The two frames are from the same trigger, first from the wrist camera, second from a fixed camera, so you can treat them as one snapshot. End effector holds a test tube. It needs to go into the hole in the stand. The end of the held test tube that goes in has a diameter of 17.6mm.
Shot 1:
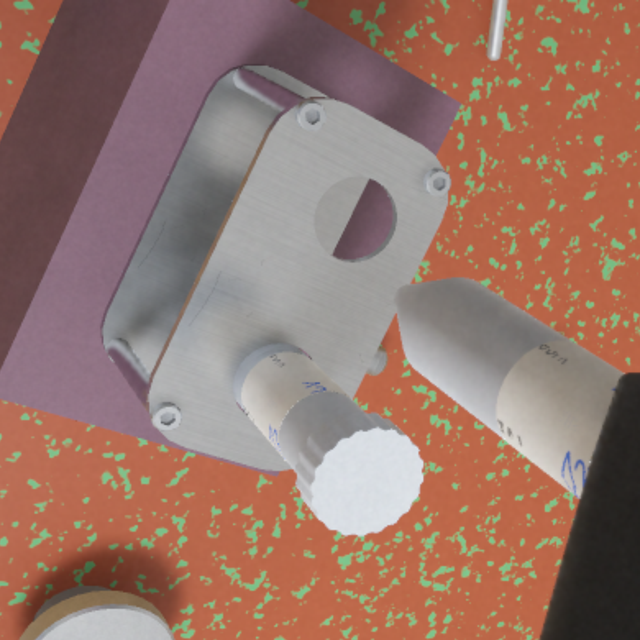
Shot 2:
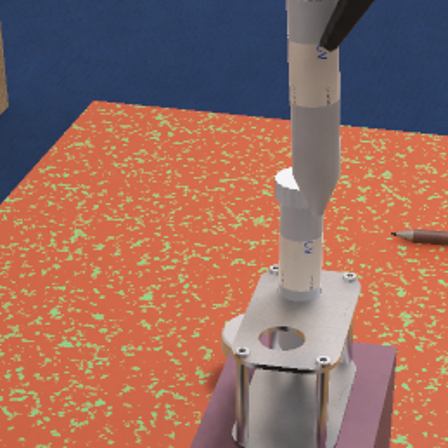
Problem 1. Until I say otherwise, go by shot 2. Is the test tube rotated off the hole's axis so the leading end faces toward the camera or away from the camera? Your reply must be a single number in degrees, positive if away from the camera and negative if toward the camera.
0
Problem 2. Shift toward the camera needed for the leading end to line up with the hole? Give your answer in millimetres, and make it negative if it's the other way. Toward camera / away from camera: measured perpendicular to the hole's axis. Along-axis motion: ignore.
2.6
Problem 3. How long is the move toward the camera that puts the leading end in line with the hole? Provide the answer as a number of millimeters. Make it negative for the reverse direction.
2.6
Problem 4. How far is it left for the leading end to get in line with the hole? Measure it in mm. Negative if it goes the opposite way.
12.2
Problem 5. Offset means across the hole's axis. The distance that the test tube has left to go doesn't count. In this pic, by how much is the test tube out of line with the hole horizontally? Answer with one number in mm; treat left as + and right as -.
-12.2 mm
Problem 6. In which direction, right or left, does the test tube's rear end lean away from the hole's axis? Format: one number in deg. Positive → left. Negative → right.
3
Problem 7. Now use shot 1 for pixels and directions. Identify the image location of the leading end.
(405, 297)
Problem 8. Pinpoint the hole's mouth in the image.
(356, 220)
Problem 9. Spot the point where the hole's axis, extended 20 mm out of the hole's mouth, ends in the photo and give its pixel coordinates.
(395, 246)
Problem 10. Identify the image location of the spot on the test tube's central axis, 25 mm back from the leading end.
(480, 349)
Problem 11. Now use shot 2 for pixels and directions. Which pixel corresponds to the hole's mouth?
(282, 338)
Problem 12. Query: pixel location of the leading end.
(317, 213)
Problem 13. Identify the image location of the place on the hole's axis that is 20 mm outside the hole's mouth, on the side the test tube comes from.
(283, 293)
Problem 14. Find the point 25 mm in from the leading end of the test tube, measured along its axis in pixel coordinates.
(316, 150)
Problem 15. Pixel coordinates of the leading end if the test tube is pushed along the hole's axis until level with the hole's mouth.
(313, 335)
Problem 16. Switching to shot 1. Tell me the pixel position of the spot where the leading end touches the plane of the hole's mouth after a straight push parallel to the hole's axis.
(298, 217)
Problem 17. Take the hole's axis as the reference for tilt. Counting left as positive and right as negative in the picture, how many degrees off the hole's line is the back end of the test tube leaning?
-3°
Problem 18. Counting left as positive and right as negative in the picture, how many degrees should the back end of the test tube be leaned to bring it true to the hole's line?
3°
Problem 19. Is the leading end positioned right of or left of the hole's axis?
left
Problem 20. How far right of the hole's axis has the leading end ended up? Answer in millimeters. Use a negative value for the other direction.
-12.2
